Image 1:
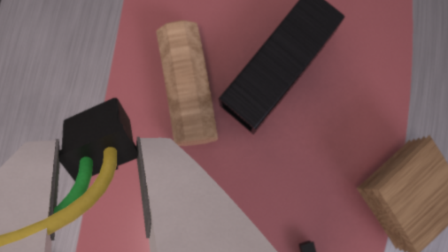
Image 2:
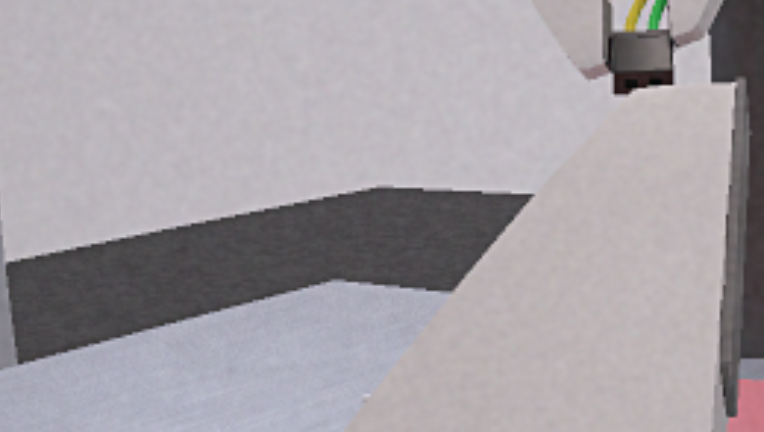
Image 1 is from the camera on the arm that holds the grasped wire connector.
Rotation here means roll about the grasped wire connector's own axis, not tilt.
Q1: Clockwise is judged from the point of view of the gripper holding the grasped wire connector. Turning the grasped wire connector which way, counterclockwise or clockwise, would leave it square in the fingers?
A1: Clockwise
